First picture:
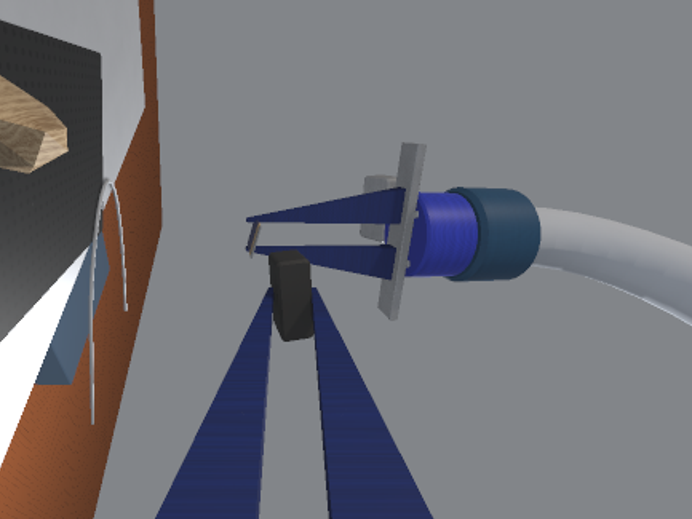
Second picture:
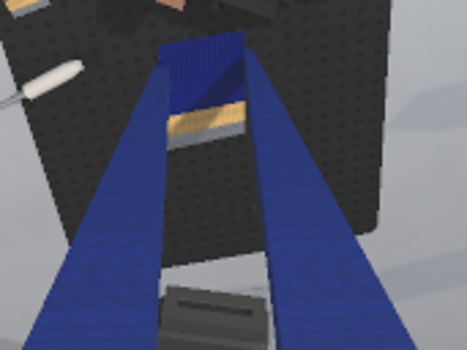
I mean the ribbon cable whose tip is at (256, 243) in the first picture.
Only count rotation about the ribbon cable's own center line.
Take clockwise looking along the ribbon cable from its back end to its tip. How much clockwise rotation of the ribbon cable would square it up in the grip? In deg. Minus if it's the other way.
14

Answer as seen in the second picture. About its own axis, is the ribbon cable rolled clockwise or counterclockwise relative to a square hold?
Counterclockwise

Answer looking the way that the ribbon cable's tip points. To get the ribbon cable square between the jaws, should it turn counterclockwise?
No
